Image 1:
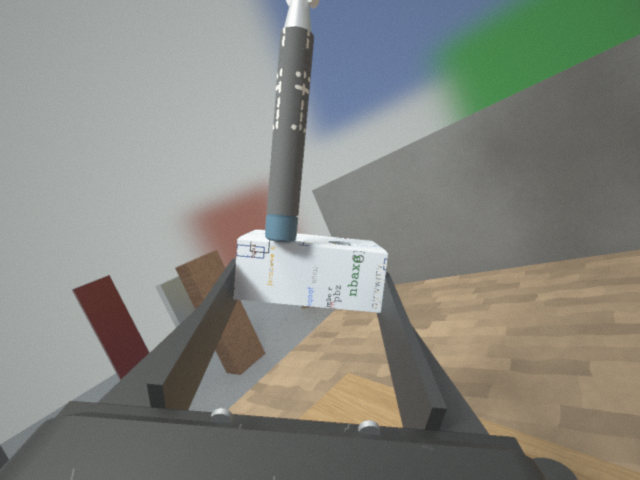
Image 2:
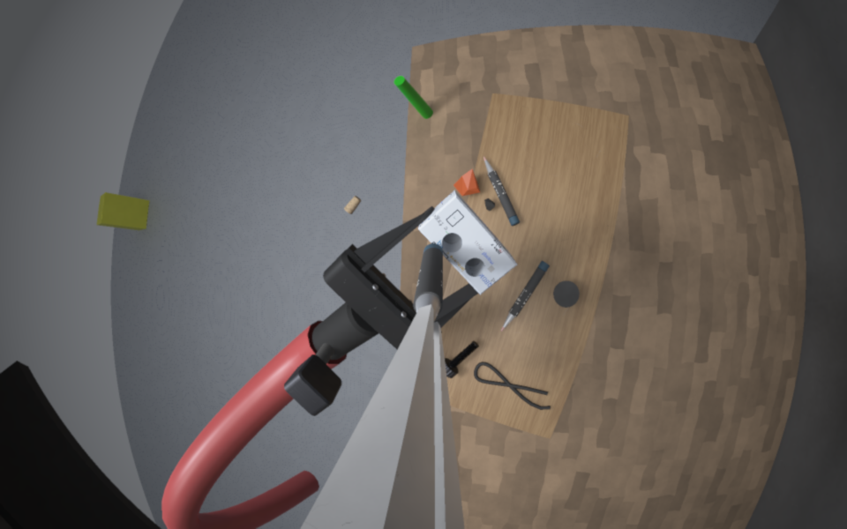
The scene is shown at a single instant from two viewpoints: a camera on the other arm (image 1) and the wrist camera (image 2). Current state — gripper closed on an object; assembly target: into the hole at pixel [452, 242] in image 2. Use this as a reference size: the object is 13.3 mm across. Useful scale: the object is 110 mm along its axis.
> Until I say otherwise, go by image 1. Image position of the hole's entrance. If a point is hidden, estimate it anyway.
[291, 238]

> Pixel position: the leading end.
[280, 240]

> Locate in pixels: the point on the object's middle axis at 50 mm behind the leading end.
[290, 118]

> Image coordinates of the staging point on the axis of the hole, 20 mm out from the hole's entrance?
[295, 195]

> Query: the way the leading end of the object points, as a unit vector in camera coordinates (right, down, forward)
[-0.10, 0.99, 0.11]

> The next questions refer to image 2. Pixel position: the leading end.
[433, 252]

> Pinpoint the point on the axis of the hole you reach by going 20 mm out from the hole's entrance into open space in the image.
[453, 251]

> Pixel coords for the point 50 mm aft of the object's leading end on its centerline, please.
[430, 279]

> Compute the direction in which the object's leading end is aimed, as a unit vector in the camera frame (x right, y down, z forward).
[0.06, -0.33, 0.94]

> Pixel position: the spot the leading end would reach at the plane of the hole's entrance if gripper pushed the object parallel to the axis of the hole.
[433, 252]

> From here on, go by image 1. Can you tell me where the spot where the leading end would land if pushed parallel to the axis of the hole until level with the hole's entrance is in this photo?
[280, 241]

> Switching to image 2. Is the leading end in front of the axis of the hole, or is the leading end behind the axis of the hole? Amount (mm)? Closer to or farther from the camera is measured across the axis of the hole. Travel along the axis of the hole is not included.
Behind, 6.7 mm

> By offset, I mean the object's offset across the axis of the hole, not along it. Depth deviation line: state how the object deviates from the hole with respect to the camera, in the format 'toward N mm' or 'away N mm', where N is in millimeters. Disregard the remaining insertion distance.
away 6.7 mm

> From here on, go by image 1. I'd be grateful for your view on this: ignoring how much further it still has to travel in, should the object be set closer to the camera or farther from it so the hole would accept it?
farther

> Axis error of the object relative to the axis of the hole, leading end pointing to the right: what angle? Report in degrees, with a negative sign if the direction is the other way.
0.1
